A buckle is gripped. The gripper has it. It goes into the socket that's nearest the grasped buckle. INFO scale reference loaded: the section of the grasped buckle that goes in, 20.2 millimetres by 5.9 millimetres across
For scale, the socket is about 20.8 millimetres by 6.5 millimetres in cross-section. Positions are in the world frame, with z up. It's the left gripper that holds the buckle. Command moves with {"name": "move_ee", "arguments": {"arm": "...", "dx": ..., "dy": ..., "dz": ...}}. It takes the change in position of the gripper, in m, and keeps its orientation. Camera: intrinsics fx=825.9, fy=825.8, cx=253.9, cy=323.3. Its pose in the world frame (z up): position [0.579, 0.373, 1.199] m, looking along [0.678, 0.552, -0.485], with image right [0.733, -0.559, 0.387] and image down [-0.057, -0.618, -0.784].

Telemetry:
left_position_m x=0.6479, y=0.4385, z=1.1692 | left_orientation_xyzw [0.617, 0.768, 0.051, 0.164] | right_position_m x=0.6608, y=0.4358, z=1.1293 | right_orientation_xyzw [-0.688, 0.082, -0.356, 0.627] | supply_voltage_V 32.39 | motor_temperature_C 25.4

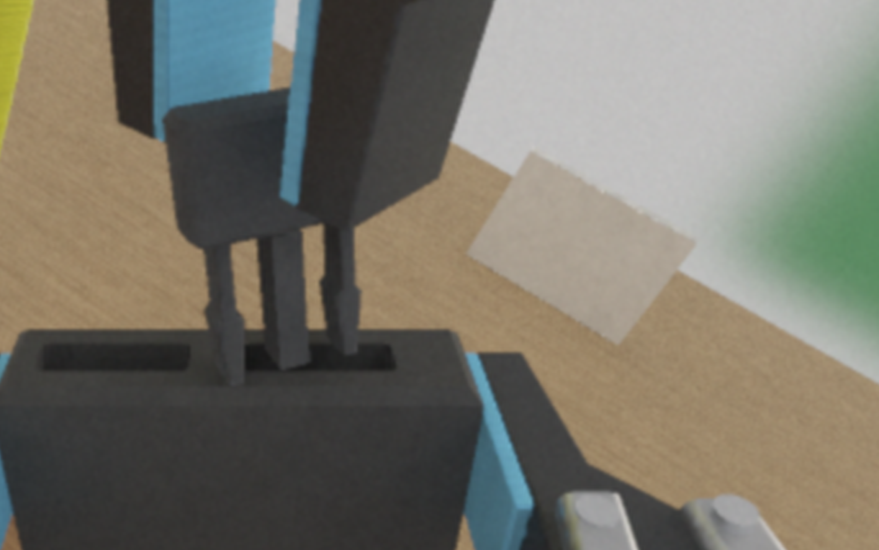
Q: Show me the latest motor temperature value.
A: 25.4 C
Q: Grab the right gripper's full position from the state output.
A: x=0.6608, y=0.4358, z=1.1293
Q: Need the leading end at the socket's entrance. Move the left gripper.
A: {"name": "move_ee", "arguments": {"arm": "left", "dx": 0.0042, "dy": -0.0014, "dz": 0.0009}}
